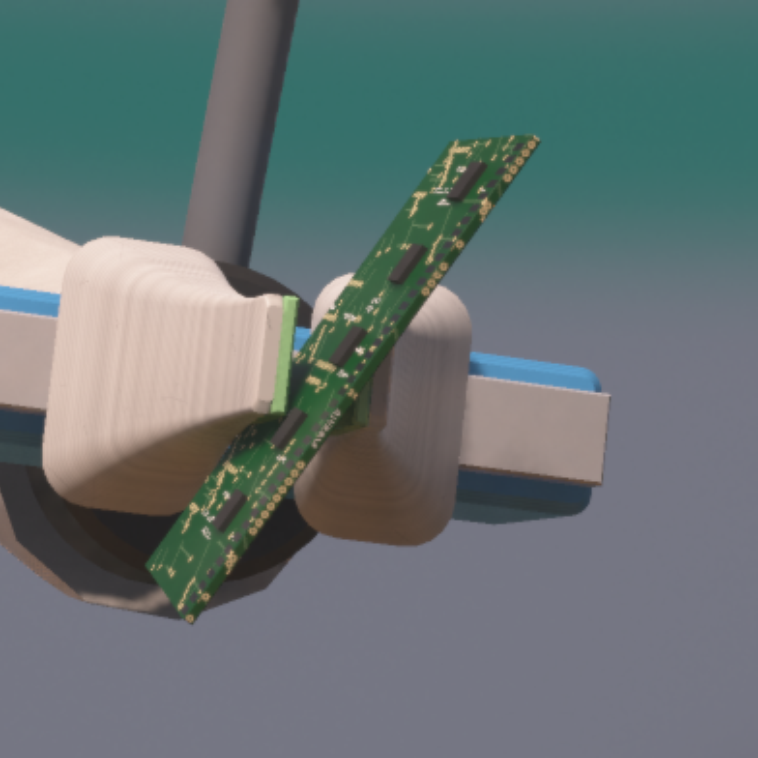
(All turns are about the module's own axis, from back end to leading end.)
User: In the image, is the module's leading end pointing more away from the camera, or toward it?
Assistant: toward
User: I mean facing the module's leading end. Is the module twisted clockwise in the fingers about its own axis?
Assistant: yes
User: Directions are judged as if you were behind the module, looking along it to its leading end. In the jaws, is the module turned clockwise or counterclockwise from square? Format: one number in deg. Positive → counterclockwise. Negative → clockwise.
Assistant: 28
